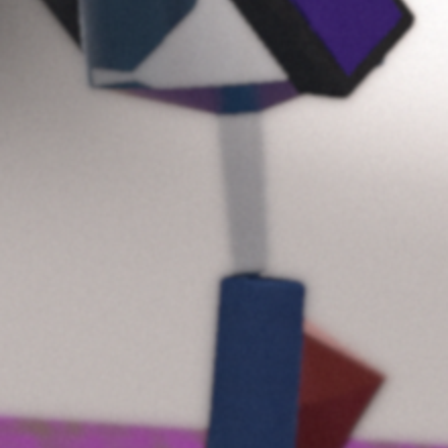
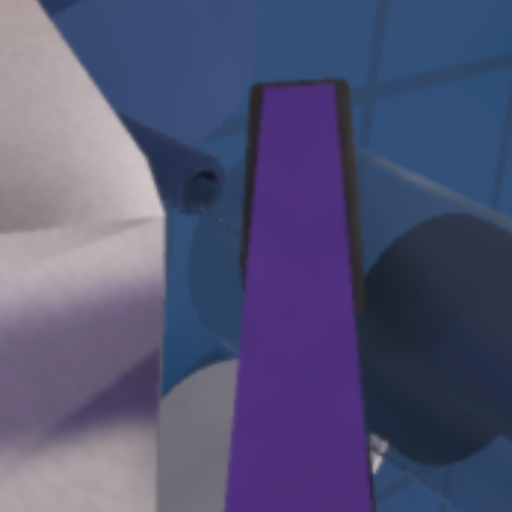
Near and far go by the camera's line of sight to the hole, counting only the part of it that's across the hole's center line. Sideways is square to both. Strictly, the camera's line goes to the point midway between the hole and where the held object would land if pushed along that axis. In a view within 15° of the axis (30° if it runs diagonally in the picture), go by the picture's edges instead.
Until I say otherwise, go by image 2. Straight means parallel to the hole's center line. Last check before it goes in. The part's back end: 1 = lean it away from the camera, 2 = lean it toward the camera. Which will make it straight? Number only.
1

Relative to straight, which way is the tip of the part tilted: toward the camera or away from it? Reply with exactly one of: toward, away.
away

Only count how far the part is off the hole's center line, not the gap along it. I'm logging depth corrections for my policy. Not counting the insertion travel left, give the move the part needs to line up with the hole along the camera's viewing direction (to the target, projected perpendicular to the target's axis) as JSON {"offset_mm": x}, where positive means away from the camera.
{"offset_mm": 0.9}

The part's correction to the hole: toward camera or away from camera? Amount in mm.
Away from camera, 0.9 mm.

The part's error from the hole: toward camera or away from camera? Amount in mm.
Toward camera, 0.9 mm.
